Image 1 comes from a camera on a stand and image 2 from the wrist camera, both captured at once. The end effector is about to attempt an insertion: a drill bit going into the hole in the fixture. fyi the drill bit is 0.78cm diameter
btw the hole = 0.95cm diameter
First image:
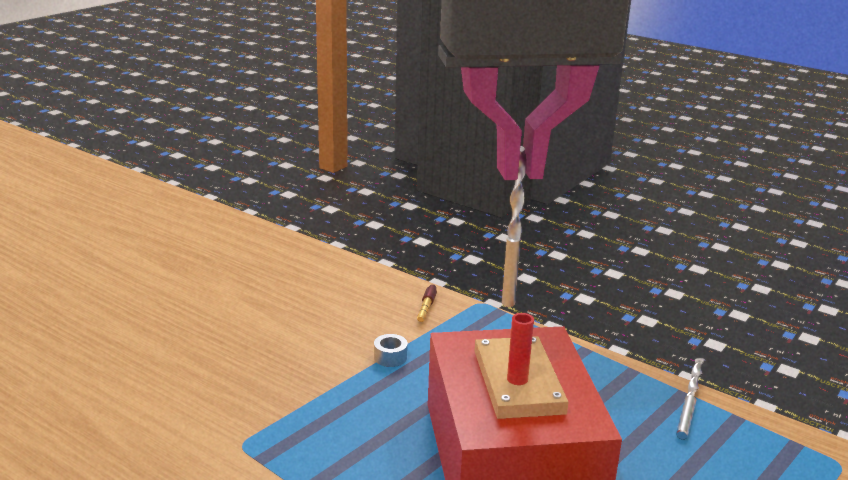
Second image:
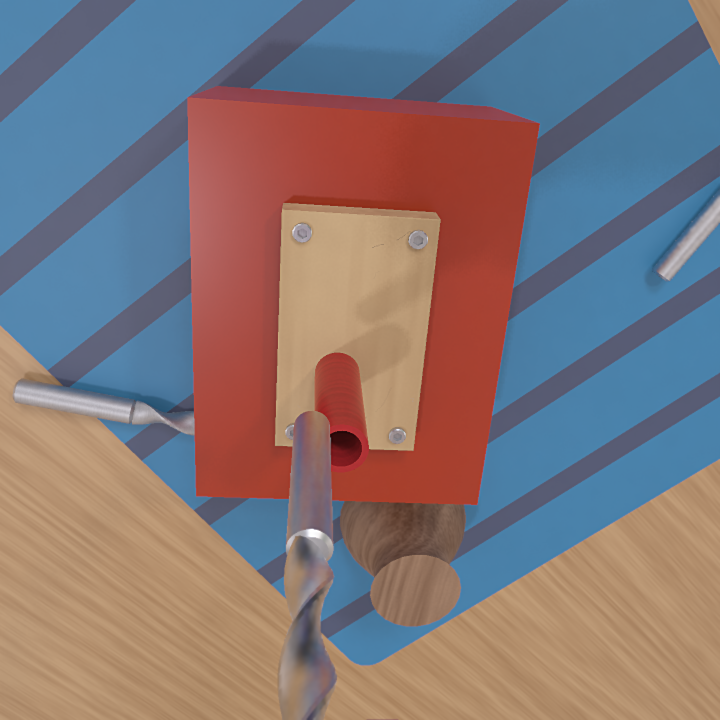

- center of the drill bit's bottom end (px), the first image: (508, 304)
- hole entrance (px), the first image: (523, 318)
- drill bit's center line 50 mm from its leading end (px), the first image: (514, 226)
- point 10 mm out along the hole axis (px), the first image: (524, 303)
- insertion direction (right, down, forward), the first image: [-0.03, 0.89, 0.45]
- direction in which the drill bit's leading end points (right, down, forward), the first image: [-0.03, 0.89, 0.45]
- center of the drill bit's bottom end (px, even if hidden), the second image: (311, 425)
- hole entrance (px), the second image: (341, 448)
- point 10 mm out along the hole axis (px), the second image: (342, 472)
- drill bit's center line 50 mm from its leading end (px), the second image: (309, 580)
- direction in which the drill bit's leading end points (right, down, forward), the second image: [-0.05, -0.40, 0.91]
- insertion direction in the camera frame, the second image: [-0.05, -0.40, 0.91]
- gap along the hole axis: 4.9 mm
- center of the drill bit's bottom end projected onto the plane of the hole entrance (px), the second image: (312, 414)
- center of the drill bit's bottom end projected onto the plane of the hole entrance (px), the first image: (507, 311)
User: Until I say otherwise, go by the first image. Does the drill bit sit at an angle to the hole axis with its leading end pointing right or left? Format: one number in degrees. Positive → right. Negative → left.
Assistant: 0
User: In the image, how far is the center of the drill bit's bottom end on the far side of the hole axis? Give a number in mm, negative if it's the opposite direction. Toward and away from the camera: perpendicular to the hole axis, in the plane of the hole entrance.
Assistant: 6.3
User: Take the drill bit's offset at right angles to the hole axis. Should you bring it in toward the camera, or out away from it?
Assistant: In toward the camera
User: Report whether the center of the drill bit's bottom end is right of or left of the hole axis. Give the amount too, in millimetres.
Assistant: left, 9.2 mm
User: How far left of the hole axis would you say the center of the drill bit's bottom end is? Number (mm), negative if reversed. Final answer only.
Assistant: 9.2
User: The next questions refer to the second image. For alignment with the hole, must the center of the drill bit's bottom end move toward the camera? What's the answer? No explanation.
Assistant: no
